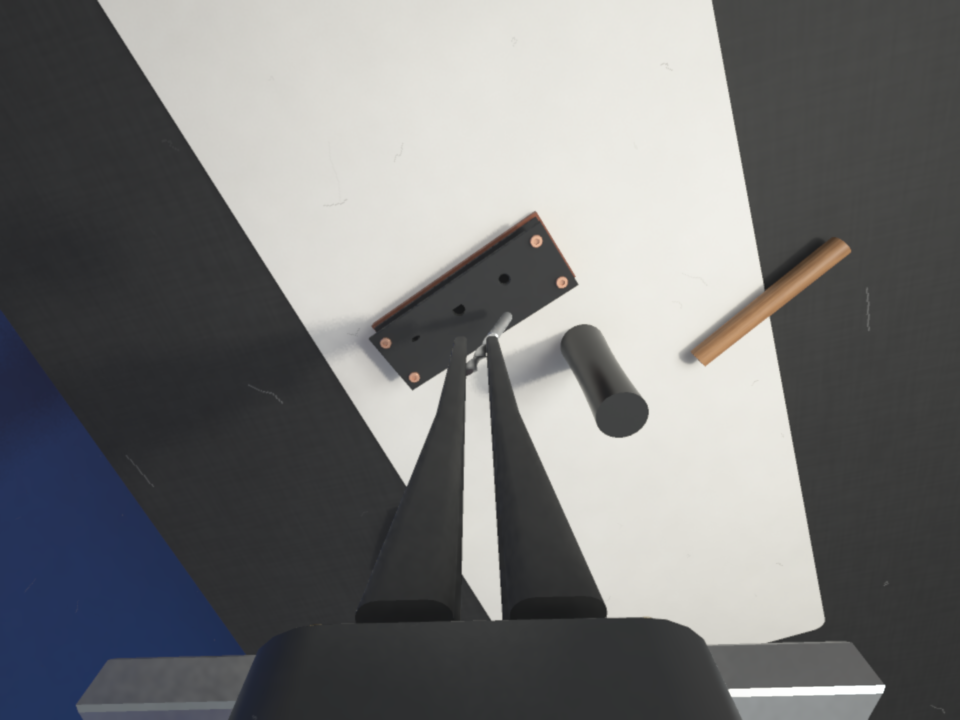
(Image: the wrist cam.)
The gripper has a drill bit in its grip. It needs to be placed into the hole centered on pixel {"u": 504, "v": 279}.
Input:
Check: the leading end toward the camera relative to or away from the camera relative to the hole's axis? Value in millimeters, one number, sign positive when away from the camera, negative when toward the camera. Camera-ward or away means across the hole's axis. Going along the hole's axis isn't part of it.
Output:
11
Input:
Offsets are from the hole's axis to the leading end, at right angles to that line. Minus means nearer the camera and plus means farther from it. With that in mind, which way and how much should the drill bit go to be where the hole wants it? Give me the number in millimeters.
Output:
-11 mm
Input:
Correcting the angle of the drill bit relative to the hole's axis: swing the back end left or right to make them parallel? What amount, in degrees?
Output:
right, 17.0°
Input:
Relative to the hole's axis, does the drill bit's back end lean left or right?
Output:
left
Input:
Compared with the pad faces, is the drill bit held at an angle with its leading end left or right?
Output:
right
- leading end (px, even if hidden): [507, 316]
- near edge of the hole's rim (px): [502, 274]
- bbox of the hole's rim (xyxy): [498, 274, 509, 285]
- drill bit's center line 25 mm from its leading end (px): [491, 339]
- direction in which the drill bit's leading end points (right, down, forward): [0.28, -0.41, 0.87]
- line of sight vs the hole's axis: 15.1°
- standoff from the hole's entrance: 13 mm
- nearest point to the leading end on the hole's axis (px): [506, 288]
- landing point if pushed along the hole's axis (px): [505, 306]
